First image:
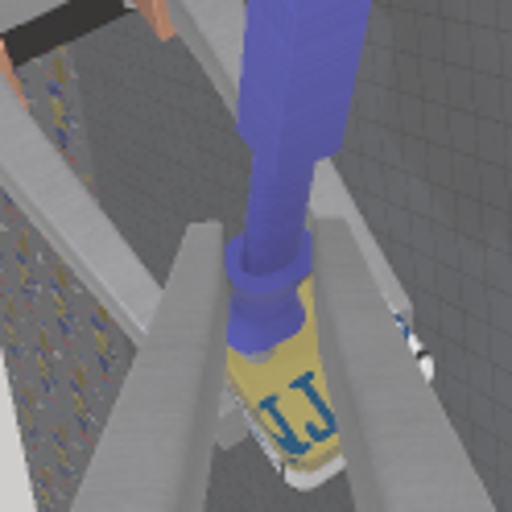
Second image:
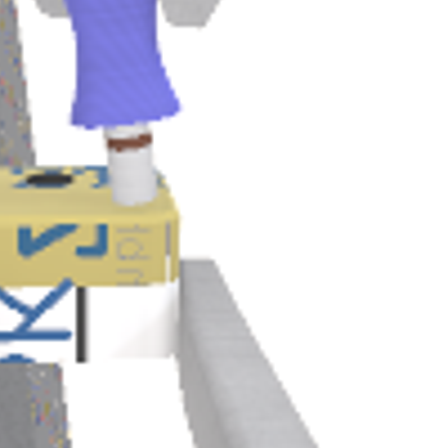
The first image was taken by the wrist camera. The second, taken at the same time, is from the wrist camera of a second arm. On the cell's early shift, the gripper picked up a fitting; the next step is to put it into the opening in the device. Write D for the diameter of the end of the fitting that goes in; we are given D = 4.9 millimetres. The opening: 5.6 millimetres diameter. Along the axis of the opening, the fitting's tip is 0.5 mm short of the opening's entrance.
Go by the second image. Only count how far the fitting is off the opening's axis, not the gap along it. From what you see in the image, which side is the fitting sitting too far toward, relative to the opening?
The right
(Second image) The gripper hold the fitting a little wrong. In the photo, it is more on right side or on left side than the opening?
Right side
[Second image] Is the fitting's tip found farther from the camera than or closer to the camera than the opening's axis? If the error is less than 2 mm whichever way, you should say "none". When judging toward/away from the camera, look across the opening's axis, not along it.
closer
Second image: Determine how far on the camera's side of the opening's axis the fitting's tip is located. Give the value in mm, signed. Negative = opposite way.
9.6
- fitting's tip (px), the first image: [256, 348]
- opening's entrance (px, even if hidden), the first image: [352, 374]
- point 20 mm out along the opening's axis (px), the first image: [359, 319]
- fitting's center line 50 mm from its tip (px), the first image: [288, 135]
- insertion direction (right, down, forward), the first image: [-0.02, 0.42, 0.91]
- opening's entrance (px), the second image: [49, 179]
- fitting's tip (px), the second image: [135, 197]
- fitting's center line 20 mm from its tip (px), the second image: [112, 9]
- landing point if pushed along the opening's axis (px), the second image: [135, 202]
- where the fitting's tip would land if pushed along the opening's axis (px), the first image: [256, 350]
